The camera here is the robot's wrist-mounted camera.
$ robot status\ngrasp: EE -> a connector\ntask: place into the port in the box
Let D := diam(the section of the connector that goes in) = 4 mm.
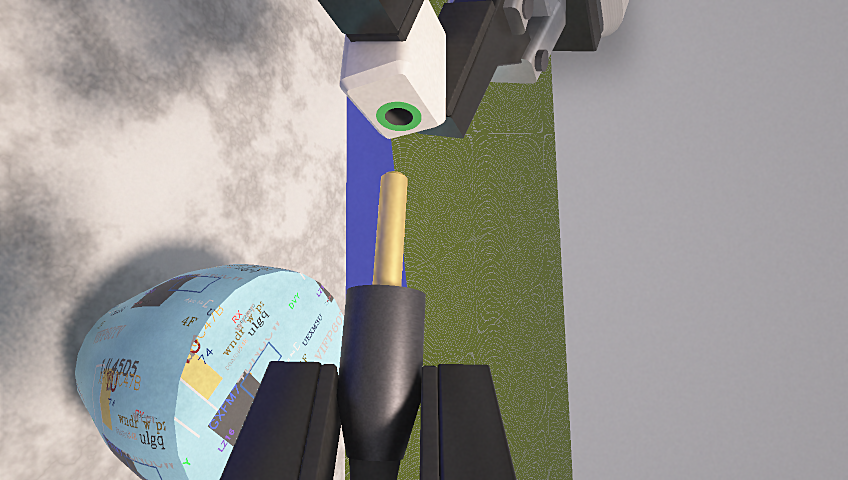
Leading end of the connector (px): [394, 175]
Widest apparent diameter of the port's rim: 28 px
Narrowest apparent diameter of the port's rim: 18 px
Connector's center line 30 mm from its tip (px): [380, 384]
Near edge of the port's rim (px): [399, 107]
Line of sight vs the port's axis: 52°
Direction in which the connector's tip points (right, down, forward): [0.04, -0.95, 0.31]

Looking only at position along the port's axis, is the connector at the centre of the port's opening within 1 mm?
No
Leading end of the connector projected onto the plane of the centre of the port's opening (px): [397, 116]

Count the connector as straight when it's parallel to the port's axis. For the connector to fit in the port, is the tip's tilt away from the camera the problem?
No

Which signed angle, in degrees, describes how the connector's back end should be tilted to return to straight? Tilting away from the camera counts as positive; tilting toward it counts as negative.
-6°

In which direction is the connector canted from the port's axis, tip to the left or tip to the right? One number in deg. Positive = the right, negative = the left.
+1
